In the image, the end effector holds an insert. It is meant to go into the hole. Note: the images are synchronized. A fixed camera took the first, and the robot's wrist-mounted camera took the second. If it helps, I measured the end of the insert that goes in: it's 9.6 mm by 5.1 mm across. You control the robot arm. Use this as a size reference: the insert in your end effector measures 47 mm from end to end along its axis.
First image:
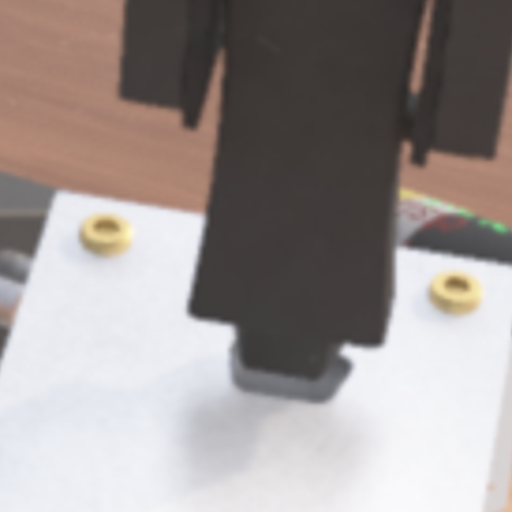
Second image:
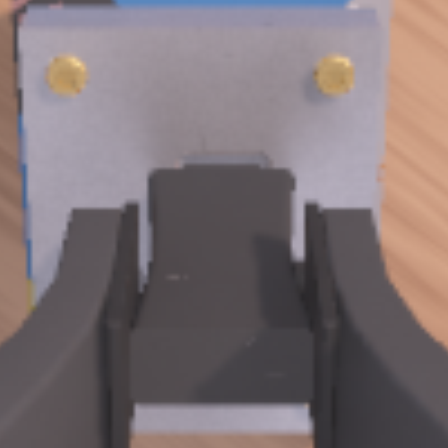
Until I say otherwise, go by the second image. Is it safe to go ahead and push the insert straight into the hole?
Yes. It's lined up and straight, so slide it straight in.
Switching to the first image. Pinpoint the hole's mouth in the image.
x=286, y=372
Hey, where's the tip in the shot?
x=284, y=357
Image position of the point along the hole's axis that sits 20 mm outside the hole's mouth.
x=308, y=190
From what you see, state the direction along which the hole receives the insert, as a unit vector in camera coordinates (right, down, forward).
[-0.05, 0.71, 0.70]
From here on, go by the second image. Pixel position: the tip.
x=221, y=182
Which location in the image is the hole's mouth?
x=224, y=179
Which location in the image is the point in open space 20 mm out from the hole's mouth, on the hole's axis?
x=224, y=244
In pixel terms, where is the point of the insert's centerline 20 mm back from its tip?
x=221, y=249
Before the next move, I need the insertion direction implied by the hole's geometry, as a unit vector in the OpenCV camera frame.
[0.00, -0.41, 0.91]
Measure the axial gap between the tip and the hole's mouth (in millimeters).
1.5
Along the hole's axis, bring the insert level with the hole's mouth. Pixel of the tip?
x=221, y=178
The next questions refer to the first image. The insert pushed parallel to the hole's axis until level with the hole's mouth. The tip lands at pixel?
x=283, y=370
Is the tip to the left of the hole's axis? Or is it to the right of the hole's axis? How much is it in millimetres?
0.3 mm left
